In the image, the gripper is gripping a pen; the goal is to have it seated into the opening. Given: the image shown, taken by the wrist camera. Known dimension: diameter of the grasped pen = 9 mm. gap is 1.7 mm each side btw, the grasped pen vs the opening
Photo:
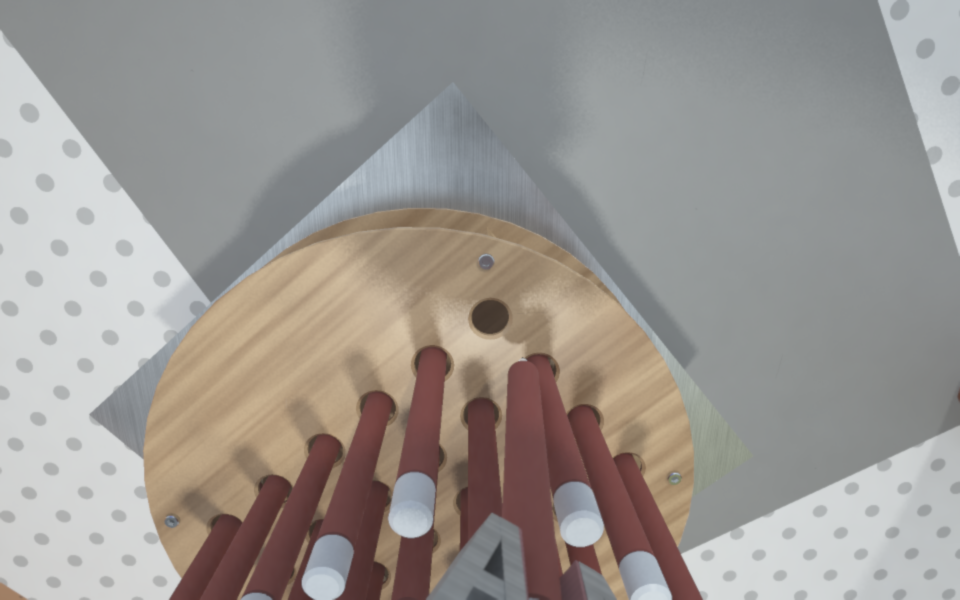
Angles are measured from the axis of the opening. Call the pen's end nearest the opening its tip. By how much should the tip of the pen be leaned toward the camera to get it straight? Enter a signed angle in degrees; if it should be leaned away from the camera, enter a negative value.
4°
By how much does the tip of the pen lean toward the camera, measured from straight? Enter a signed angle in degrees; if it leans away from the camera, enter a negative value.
-4°
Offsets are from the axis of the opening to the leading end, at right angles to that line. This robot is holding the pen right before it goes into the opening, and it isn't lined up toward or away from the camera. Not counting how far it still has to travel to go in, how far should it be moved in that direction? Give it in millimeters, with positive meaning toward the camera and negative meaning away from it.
+11.9 mm
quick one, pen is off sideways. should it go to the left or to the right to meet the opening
to the left
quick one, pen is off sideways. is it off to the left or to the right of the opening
to the right
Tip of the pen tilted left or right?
Right
